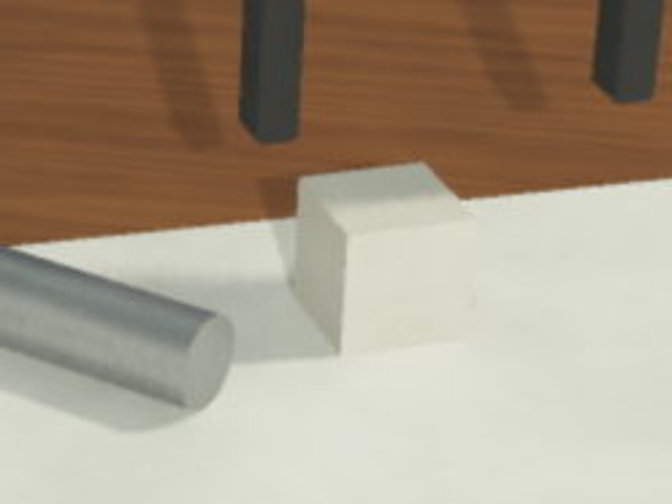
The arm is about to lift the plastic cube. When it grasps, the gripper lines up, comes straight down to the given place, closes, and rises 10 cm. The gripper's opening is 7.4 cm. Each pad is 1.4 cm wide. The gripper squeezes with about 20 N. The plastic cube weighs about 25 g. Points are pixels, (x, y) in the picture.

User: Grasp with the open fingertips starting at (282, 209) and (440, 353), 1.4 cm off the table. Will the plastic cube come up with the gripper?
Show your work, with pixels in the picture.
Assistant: Way in: clear.
The fingers overlap it by 1.6 cm from their tips.
Width at the pads: 2.9 cm
Once gripped, the pads press on it head-on.
Weight: about 25 g
Center of mass: (382, 258), 1.0 cm horizontally from the middle of where it's gripped
The pads can hold that.
Answer: Yes.
